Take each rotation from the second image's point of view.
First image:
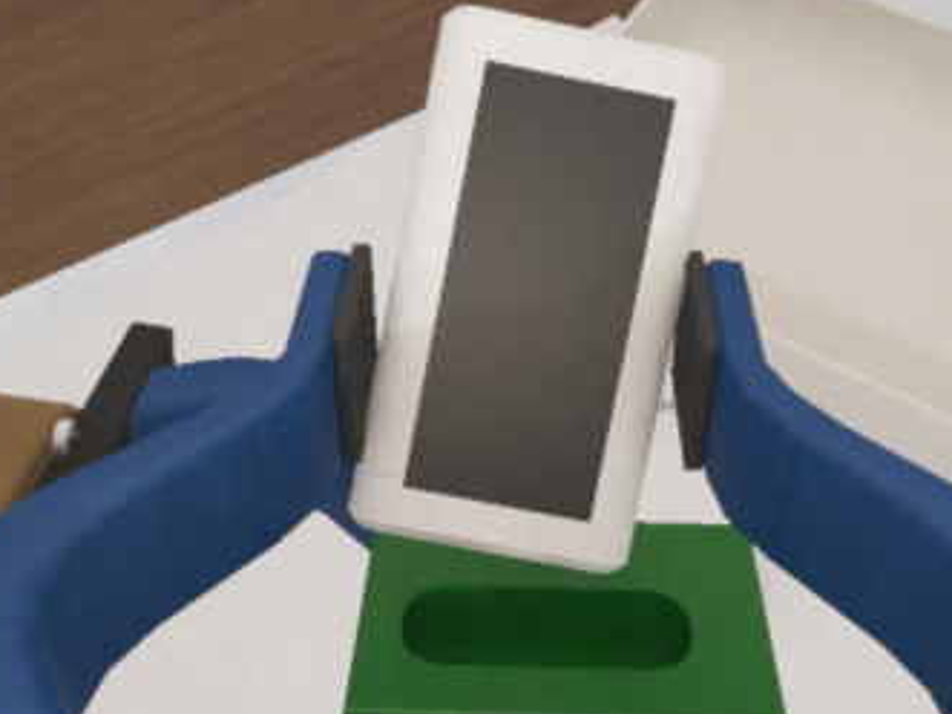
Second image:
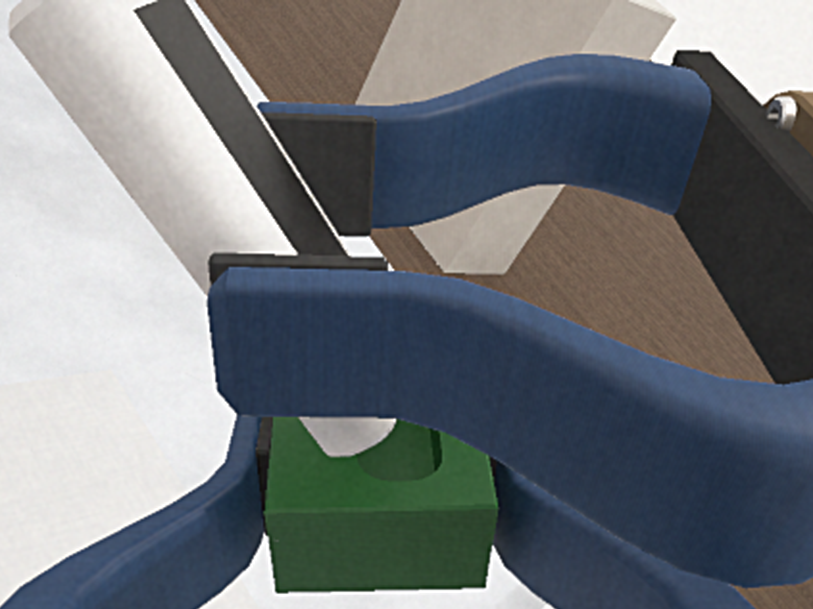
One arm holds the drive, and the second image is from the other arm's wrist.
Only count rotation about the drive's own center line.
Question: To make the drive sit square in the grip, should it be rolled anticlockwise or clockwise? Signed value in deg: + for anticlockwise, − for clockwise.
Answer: -3
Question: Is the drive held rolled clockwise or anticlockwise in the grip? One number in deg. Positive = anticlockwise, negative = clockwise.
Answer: 3
